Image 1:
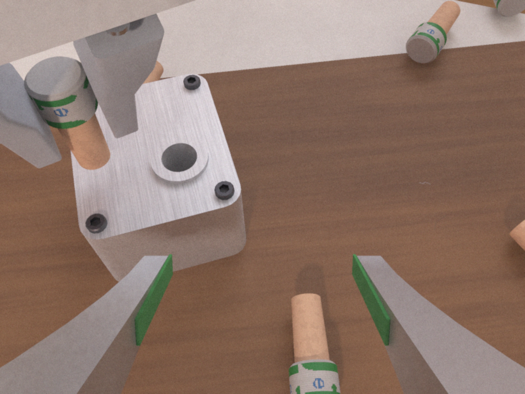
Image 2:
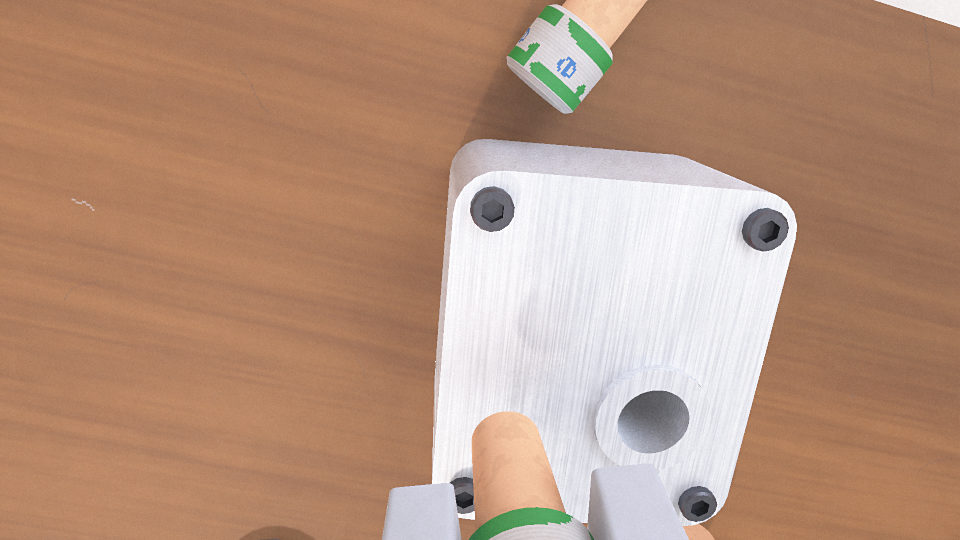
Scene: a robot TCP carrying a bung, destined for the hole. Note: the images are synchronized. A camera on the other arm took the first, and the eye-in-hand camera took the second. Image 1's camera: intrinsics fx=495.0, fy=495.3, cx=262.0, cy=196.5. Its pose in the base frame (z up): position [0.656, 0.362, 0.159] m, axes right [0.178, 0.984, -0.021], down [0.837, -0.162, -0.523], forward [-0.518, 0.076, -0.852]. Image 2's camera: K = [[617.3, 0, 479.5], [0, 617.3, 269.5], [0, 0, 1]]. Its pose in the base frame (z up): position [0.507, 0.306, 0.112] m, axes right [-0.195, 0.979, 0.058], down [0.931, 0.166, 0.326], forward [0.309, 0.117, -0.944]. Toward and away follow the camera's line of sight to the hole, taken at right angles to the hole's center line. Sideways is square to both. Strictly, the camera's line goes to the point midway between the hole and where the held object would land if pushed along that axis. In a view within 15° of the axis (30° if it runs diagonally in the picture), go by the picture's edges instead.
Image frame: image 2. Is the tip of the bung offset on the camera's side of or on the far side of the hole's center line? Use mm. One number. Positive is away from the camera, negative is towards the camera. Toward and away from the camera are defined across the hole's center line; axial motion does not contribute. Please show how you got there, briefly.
Image 2: leading end at (505, 441), hole at (653, 422)
Image 1: leading end at (94, 156), hole at (179, 157)
Let g be the gap along the axis, d the offset away from image 2's camera, and s the offset to the right in image 2
s ≈ -22.2 mm
In image 2 it looks -7.1 mm out along the axis: 0.61 g + 0.78 d + 0.13 s = -7.1
In image 1 it looks 6.8 mm out along the axis: 0.61 g - 0.72 d + 0.33 s = 6.8
Solving: g = 8.7 mm, d = -12.2 mm
=> -12.2

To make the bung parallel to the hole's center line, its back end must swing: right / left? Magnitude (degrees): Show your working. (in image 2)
Leading end at (505, 441)
10 mm back along its center line: (514, 486)
If it were straight, that would be at (513, 486)
The difference has a component of 0.9 px right
At about 7.66 px/mm, that's 0.9 / 7.66 = 0.1 mm
Its back end leans asin(0.1 / 10) = 1° that way, so its leading end points left
=> left, 1 deg

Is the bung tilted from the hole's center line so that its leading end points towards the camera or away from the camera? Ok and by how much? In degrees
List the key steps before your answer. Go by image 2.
Leading end at (505, 441)
10 mm back along its center line: (514, 486)
If it were straight, that would be at (513, 486)
The difference has a component of 0.7 px away from the camera
At about 6.43 px/mm, that's 0.7 / 6.43 = 0.1 mm
Its back end leans asin(0.1 / 10) = 1° that way, so its leading end points towards the camera
=> towards, 1 deg
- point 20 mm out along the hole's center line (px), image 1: (168, 117)
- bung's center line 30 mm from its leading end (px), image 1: (60, 88)
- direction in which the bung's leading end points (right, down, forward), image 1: [0.00, 0.52, 0.85]
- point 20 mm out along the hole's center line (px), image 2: (702, 507)
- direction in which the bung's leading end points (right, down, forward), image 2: [-0.07, -0.33, 0.94]
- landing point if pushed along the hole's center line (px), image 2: (500, 408)
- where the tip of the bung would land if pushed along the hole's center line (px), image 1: (102, 172)
